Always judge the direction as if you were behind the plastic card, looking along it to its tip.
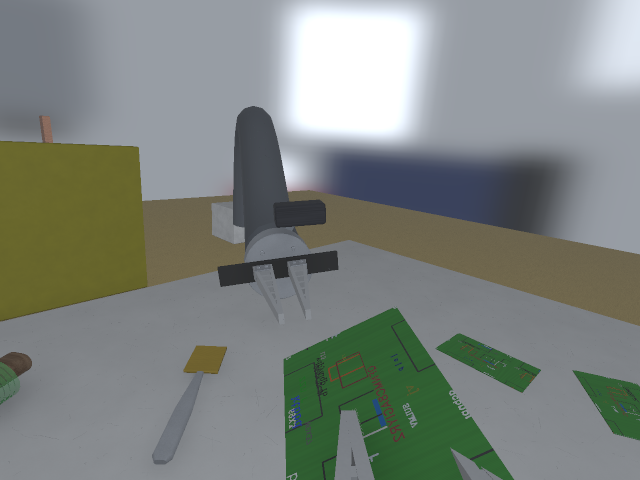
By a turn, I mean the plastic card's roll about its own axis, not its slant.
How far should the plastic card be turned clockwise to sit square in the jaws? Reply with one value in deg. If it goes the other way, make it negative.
28
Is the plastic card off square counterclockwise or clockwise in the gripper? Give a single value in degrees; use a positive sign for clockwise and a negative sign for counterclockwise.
-28
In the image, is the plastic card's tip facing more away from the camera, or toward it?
Away
